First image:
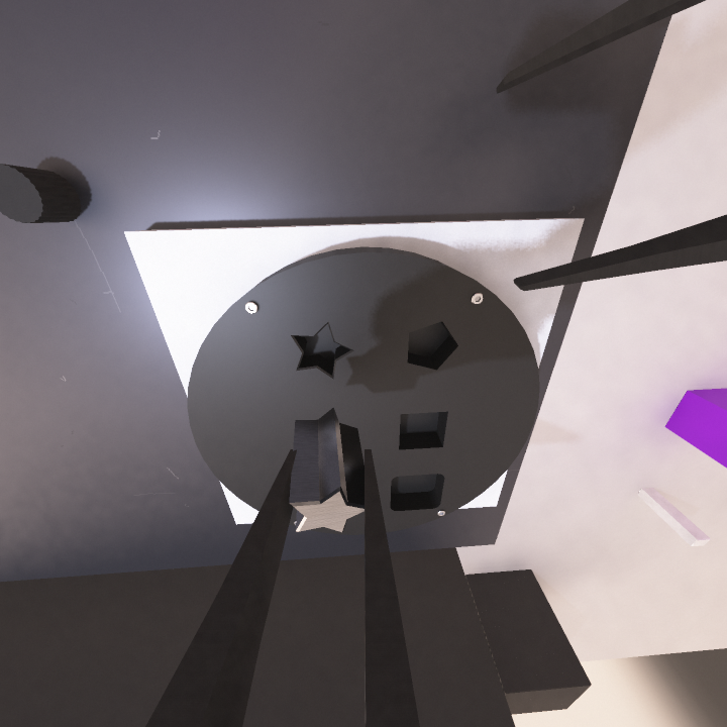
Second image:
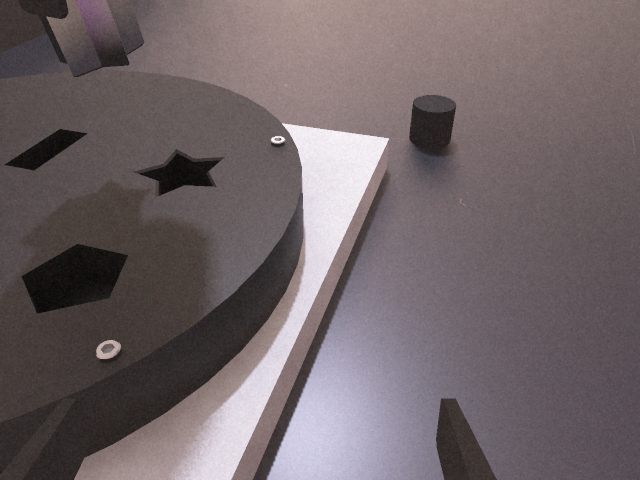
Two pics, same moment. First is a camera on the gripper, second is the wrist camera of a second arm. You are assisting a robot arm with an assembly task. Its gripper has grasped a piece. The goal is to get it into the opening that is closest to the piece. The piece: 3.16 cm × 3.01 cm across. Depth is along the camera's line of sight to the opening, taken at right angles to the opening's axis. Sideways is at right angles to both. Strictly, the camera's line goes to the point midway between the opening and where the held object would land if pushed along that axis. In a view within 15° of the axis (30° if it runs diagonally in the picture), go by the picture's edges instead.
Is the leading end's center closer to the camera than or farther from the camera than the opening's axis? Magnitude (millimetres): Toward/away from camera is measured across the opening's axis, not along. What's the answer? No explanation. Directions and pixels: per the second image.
10.6 mm farther

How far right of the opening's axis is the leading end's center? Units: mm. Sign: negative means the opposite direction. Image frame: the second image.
-19.3

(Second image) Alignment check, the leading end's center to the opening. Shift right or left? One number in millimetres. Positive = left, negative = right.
-19.3

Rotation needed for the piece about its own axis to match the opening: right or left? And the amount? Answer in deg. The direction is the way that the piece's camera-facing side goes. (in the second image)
1° right

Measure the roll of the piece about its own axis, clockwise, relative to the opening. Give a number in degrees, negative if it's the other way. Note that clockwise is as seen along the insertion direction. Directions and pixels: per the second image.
1
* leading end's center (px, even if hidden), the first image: (324, 430)
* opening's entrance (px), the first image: (320, 352)
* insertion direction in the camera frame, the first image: [-0.06, -0.47, 0.88]
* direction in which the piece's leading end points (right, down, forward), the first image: [-0.15, -0.54, 0.83]
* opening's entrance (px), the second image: (181, 171)
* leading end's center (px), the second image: (103, 59)
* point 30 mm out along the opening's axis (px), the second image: (168, 104)
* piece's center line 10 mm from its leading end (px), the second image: (92, 32)
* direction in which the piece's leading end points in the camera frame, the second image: [0.12, 0.74, 0.66]
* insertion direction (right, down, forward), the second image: [0.01, 0.78, 0.62]
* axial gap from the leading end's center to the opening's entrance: 46.4 mm
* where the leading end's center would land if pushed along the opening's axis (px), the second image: (132, 167)
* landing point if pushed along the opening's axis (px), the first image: (329, 382)

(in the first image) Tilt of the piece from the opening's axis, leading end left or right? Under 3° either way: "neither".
left

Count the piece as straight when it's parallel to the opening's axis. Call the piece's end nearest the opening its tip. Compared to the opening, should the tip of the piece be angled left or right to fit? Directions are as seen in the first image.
Right.
